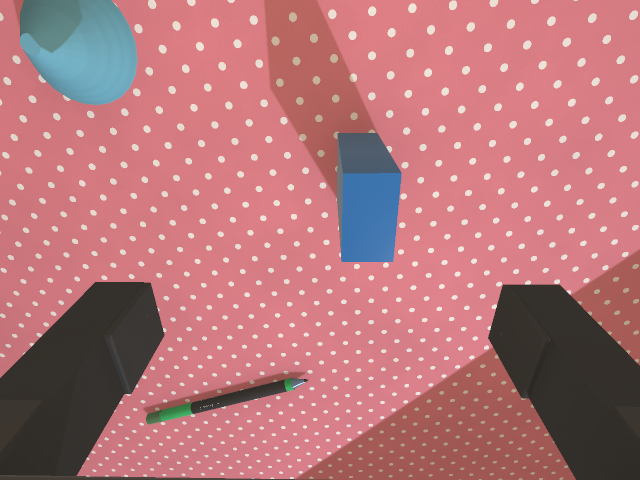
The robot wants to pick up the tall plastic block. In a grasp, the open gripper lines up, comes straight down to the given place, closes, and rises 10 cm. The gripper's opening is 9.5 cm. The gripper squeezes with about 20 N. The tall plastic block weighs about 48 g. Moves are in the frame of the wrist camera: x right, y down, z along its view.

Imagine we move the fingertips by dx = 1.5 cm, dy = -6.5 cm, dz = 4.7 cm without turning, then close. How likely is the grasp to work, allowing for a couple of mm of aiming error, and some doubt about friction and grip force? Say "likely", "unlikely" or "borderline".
borderline

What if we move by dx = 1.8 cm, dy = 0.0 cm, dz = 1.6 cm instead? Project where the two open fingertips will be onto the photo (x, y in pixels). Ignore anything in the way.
[234, 299] and [525, 301]

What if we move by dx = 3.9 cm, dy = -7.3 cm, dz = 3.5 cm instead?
[302, 99] and [555, 98]
